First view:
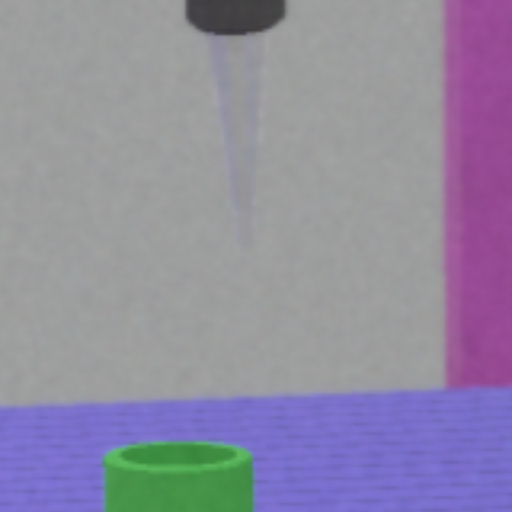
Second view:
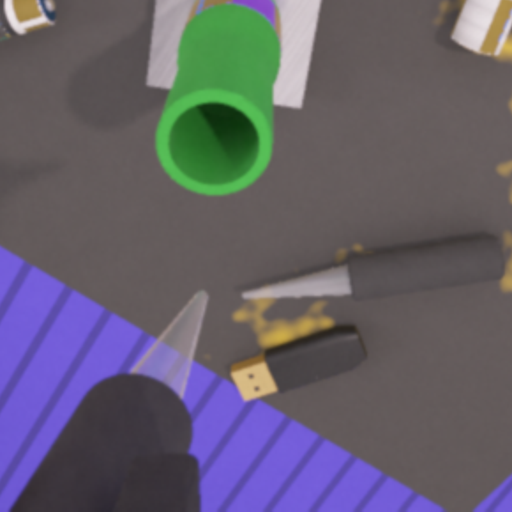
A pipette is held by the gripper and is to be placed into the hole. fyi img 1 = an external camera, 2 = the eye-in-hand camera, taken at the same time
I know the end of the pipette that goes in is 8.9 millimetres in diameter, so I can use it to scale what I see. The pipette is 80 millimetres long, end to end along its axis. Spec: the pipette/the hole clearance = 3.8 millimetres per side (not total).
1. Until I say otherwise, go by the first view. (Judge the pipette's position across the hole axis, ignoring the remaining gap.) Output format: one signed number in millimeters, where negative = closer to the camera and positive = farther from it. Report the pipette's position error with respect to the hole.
8.2
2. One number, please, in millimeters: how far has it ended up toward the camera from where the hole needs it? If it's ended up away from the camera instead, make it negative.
-8.2 mm
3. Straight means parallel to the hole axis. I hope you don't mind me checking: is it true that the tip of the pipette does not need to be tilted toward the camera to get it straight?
No
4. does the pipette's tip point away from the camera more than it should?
yes
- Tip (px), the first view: (245, 247)
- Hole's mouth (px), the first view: (178, 454)
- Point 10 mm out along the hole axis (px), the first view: (176, 385)
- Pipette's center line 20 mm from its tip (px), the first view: (240, 113)
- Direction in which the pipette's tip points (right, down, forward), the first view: [0.09, 0.94, 0.34]
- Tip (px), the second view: (202, 296)
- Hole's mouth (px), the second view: (214, 144)
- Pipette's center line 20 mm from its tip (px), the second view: (167, 363)
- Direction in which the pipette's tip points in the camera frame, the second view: [0.06, -0.20, 0.98]
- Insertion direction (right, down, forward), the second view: [-0.07, -0.35, 0.93]
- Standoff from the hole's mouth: 28.3 mm
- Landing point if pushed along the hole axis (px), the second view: (215, 207)
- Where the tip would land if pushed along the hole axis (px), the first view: (248, 443)
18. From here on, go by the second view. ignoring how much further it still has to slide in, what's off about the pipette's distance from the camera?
it's too far
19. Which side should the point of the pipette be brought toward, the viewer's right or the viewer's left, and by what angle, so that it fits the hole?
The viewer's left, 9°
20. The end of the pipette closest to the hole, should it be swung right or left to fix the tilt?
It should be swung left.
